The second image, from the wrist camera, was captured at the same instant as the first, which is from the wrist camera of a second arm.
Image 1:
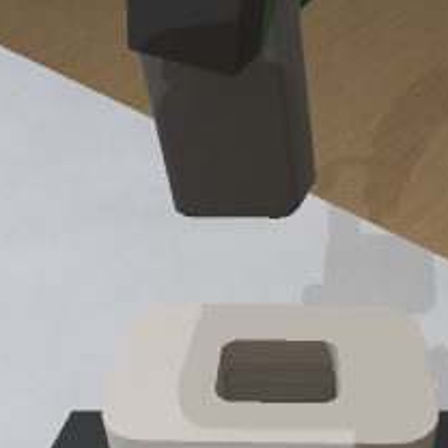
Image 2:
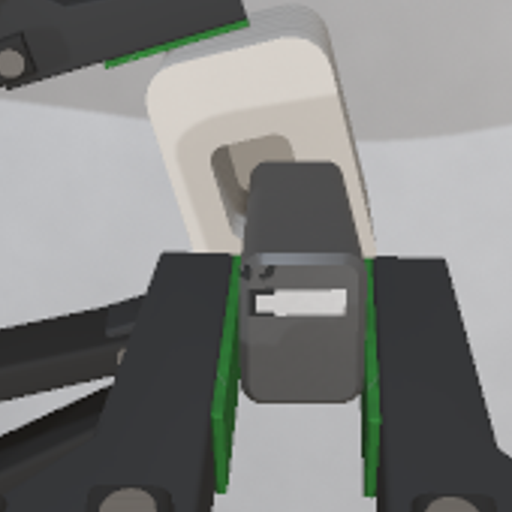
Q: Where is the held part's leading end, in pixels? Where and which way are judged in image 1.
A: x=247, y=198
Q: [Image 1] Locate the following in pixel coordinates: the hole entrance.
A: x=278, y=369
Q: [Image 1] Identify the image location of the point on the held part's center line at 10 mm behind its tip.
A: x=235, y=124
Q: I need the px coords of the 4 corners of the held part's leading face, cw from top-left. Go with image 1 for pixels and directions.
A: x=210, y=182, x=312, y=181, x=290, y=218, x=179, y=216
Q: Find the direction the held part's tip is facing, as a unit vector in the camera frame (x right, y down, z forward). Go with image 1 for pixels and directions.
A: [0.12, 0.81, 0.57]
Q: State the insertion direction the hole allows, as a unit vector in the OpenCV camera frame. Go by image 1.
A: [0.00, 0.78, 0.62]
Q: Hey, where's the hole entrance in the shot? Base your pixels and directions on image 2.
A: x=260, y=188
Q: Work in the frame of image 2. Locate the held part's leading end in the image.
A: x=296, y=217
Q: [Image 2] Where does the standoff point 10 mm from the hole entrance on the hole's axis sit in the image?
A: x=257, y=213
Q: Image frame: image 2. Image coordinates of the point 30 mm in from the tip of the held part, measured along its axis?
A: x=301, y=300
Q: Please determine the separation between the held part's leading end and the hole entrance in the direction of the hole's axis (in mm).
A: 23.5 mm
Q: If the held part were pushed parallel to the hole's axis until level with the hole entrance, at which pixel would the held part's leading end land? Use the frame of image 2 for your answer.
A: x=297, y=156
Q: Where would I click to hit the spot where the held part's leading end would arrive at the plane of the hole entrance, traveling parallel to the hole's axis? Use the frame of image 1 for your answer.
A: x=253, y=337
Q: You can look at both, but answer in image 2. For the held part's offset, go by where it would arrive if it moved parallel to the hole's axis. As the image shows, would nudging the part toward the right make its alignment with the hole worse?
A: Yes
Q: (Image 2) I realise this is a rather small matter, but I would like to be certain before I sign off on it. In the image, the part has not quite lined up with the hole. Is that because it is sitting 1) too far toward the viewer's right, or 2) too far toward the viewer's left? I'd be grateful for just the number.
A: 1
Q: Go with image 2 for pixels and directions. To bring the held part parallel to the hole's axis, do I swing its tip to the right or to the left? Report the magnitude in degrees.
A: right, 1°
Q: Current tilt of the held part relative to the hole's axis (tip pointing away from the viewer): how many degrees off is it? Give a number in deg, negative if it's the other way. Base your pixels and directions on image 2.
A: 7
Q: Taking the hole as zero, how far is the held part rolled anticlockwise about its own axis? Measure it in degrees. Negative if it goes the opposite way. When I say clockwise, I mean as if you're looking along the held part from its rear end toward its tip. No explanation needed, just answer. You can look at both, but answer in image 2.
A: -14
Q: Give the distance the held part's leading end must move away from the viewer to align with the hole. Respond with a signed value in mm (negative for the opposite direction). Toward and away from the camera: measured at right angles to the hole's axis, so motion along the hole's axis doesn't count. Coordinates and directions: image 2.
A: 6.1
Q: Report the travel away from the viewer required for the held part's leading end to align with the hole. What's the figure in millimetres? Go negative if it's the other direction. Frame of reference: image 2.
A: 6.1
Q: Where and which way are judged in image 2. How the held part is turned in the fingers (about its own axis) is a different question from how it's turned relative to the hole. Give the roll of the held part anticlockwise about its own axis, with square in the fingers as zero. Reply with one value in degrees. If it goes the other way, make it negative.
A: 1
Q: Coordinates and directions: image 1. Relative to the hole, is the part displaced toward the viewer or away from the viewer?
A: Away from the viewer
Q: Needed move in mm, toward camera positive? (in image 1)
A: 7.6 mm
